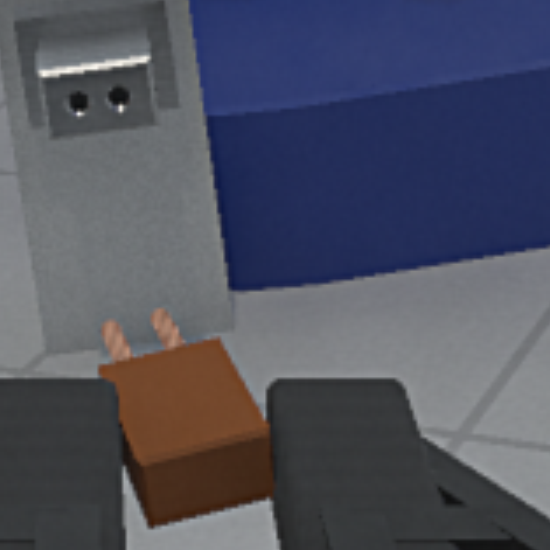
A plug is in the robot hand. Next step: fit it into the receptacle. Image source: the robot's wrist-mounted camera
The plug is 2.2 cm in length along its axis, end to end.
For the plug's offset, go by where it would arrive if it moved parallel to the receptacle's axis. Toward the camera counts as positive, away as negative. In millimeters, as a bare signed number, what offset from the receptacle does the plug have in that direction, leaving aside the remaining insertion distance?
-1.7
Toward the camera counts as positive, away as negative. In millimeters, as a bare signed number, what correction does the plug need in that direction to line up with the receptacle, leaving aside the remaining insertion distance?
1.7
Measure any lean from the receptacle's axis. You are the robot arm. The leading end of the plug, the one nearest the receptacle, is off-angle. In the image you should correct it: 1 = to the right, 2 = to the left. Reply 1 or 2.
1
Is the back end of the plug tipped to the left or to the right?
right
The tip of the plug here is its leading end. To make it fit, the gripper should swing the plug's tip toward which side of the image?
Right
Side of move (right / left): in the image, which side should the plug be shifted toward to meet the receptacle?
Left
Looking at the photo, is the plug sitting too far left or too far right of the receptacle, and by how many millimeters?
Too far right, 1.8 mm
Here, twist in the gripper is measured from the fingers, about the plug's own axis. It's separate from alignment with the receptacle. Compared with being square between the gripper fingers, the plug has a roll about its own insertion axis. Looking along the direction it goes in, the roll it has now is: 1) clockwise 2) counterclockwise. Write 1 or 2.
2
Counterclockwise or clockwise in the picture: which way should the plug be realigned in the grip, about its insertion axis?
clockwise
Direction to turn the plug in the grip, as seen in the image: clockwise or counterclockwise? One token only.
clockwise
